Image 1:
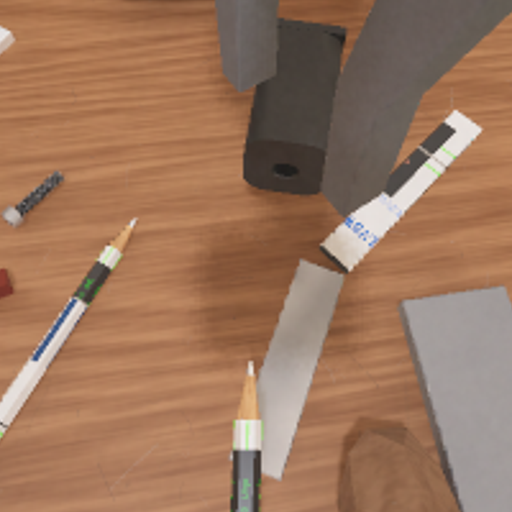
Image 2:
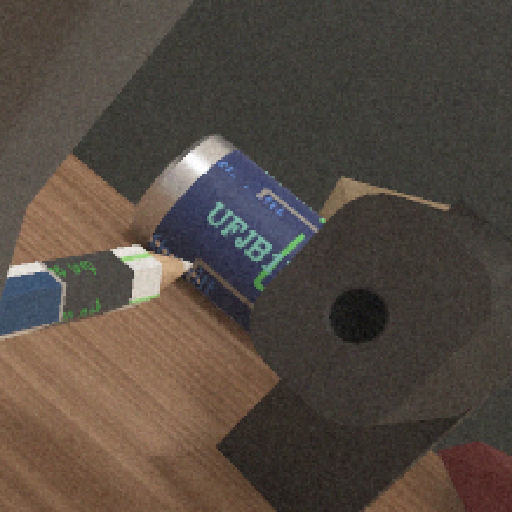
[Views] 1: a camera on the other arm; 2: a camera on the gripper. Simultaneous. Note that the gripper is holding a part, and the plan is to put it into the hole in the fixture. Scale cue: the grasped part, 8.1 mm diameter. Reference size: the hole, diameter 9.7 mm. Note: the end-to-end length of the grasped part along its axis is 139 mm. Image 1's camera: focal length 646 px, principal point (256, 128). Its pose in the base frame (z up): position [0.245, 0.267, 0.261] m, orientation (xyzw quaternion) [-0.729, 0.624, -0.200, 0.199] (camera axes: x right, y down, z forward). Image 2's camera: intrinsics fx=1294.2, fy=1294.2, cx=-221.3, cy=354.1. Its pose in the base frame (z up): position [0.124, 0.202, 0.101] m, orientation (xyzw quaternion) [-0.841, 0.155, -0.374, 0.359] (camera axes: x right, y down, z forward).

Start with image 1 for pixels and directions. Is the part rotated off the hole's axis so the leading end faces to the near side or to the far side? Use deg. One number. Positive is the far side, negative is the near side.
-6
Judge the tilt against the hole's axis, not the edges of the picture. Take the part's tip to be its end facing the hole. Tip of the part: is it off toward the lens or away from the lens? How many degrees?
Toward the lens, 6°
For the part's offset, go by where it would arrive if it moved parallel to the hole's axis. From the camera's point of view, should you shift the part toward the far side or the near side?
The far side
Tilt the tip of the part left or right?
Right
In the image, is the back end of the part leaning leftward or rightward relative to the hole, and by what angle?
Rightward, 6°
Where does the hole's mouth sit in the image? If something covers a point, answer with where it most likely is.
(284, 171)
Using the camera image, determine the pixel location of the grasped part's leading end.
(250, 361)
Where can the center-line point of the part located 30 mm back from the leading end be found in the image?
(246, 473)
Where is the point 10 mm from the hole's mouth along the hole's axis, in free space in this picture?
(281, 195)
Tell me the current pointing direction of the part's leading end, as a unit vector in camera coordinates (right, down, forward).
[0.04, -0.89, 0.45]
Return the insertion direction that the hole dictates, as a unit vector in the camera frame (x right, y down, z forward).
[0.14, -0.83, 0.54]
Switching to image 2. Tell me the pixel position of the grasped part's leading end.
(189, 265)
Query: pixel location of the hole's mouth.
(356, 316)
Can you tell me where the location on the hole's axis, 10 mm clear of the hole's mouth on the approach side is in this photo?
(336, 314)
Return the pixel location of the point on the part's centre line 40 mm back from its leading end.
(38, 296)
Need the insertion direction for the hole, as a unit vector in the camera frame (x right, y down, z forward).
[0.67, 0.01, 0.74]
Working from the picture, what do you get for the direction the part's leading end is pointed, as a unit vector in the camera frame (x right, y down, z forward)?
[0.66, -0.14, 0.74]
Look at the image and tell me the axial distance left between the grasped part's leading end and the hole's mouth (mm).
69.6 mm
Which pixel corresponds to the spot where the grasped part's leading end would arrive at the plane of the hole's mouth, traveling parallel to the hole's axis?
(362, 288)
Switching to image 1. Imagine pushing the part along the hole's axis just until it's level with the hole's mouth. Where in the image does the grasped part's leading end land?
(278, 164)
